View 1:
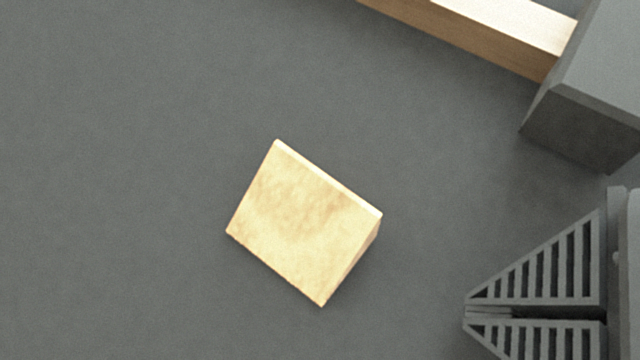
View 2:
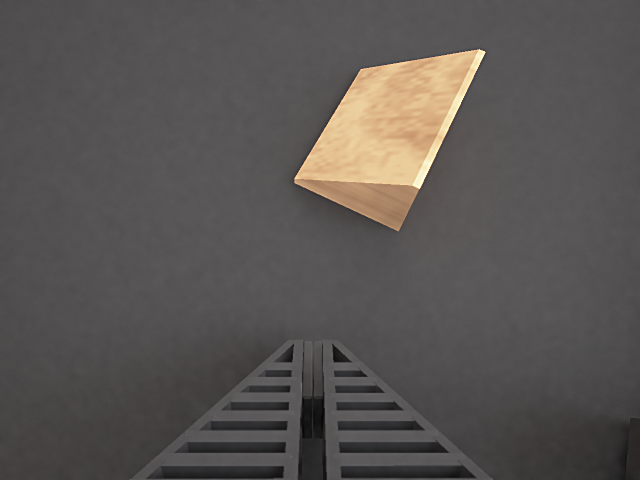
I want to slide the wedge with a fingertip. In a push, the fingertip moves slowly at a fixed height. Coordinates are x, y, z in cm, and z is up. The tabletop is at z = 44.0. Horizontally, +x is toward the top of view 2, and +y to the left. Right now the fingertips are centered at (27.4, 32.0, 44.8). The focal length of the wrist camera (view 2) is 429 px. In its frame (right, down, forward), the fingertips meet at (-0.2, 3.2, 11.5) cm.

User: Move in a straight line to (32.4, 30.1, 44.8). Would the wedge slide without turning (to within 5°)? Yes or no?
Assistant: Yes

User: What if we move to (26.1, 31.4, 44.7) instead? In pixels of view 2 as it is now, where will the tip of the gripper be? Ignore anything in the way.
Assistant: (337, 414)

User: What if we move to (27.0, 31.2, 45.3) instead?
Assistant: (345, 377)

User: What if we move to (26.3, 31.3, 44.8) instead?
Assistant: (339, 406)

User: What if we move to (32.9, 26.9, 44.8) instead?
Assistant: (477, 181)
